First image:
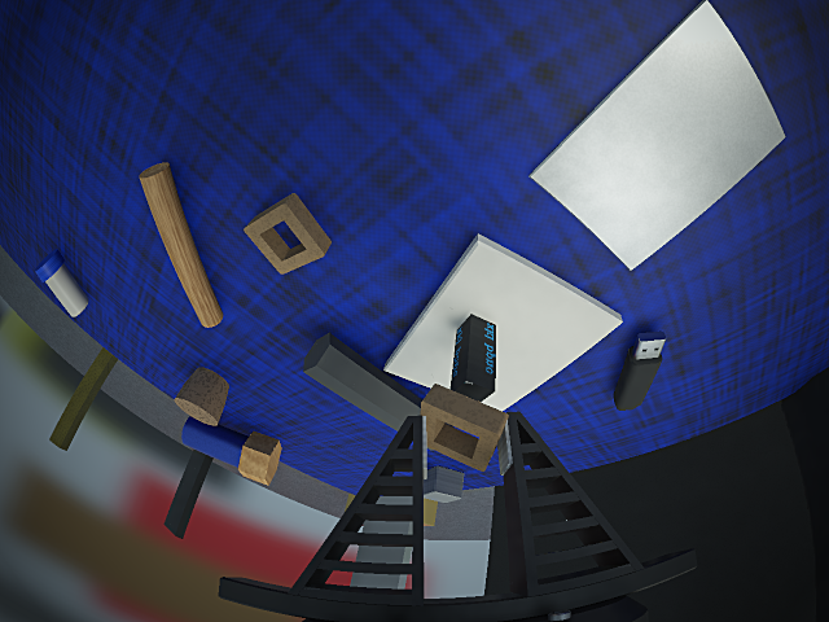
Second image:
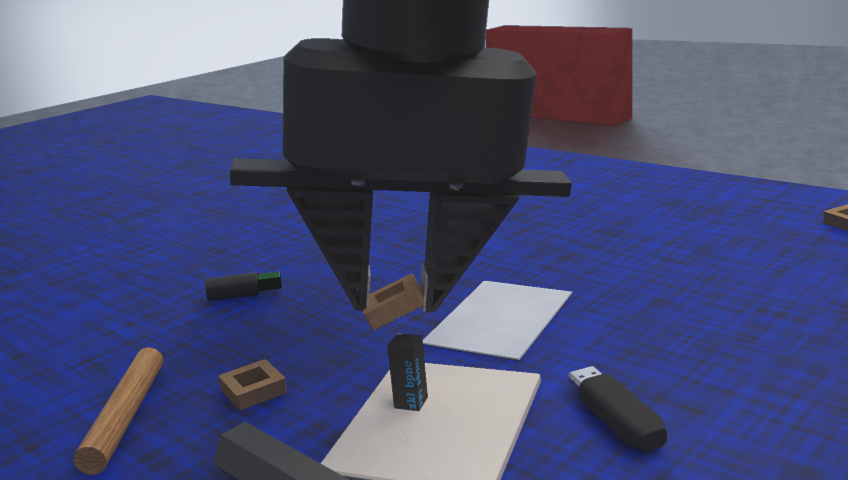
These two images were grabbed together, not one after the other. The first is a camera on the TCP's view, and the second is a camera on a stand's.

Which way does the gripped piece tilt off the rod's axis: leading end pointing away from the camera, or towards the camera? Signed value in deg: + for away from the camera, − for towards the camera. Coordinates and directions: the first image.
9
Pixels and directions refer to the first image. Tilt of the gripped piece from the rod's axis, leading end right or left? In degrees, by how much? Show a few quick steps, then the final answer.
Leading end at [466, 420]
10 mm back along its center line: [450, 447]
If it were straight, that would be at [462, 452]
The difference has a component of 12.7 px left
At about 3.71 px/mm, that's 12.7 / 3.71 = 3.4 mm
Its back end leans asin(3.4 / 10) = 20° that way, so its leading end points right
=> 20° right
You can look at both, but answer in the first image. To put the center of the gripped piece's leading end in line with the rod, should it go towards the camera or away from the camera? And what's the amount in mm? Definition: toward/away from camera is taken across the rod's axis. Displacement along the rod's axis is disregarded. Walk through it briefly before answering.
The first image: leading end at [466, 420], rod at [472, 393]
The second image: leading end at [397, 309], rod at [404, 340]
Let g be the gap along the axis, d the offset away from the first image's camera, and s the offset to the right in the first image
s ≈ -1.1 mm
In the first image it looks 7.8 mm out along the axis: 0.86 g + 0.52 d = 7.8
In the second image it looks 12.1 mm out along the axis: 0.89 g - 0.46 d + 0.05 s = 12.1
Solving: g = 11.5 mm, d = -4.1 mm
=> 4.1 mm away
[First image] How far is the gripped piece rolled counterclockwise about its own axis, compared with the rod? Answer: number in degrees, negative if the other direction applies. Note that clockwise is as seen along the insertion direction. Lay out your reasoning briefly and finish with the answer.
Across its leading end, its midline runs from [432, 405] to [501, 435]
Matched to the rod, that would run from [436, 397] to [494, 442]
So it's rolled about 26° counterclockwise
=> 26
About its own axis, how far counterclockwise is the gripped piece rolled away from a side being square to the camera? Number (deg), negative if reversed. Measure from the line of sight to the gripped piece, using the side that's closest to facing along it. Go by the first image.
9
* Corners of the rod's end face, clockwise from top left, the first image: [449, 395], [466, 380], [495, 391], [477, 405]
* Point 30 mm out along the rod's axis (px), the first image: [463, 486]
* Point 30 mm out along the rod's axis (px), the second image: [397, 268]
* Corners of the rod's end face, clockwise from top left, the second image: [396, 333], [422, 335], [412, 348], [387, 345]
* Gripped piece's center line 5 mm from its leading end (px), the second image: [391, 298]
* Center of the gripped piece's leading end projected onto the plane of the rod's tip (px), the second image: [400, 336]
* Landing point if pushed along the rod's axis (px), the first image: [468, 386]
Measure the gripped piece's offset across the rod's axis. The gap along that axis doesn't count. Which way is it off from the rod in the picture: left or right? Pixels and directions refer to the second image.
Left
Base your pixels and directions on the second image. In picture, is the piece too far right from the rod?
No
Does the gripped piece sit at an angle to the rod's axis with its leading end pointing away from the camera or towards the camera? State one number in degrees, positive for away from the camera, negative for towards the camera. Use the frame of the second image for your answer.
-7
